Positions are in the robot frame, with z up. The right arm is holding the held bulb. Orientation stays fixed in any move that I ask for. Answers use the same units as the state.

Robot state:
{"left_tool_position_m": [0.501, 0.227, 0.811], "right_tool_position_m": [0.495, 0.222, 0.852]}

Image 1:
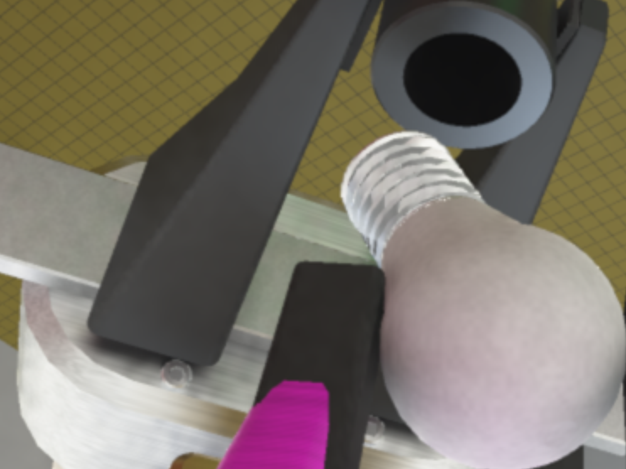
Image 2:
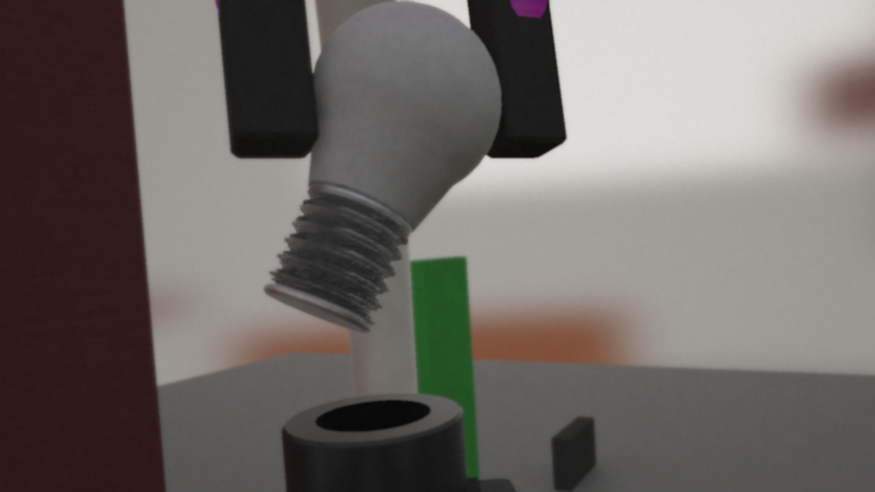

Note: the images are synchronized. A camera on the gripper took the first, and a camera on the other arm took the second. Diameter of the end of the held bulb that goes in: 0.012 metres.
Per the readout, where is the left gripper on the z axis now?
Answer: 0.811
